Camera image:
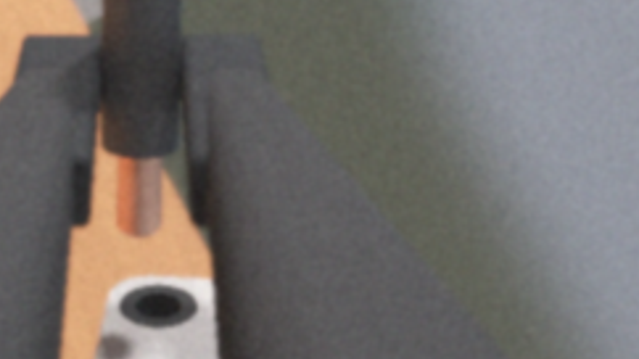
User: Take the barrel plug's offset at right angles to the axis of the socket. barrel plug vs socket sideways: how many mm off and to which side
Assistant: 2 mm, left
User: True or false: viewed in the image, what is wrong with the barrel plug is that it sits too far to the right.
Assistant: False
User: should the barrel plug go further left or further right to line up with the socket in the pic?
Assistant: further right
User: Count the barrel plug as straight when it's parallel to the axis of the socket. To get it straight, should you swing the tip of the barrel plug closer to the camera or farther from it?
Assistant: farther
